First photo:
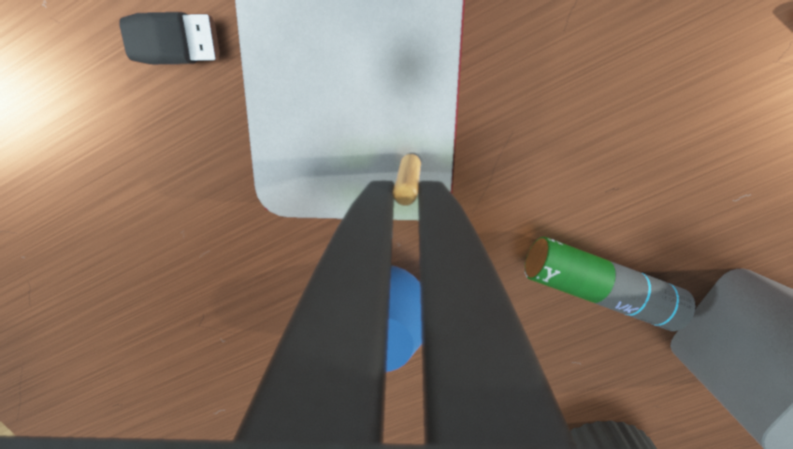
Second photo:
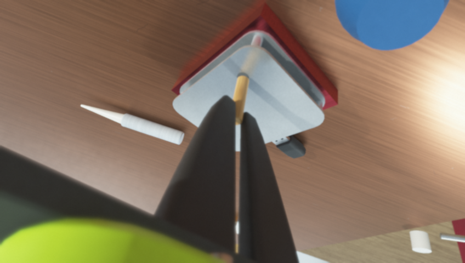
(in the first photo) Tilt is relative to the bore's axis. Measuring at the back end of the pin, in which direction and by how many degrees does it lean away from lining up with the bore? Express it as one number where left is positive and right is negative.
+3°

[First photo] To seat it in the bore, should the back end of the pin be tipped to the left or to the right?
right

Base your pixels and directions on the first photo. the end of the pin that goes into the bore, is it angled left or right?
right

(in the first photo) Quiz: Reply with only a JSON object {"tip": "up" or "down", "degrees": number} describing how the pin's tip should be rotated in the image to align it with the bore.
{"tip": "down", "degrees": 5}
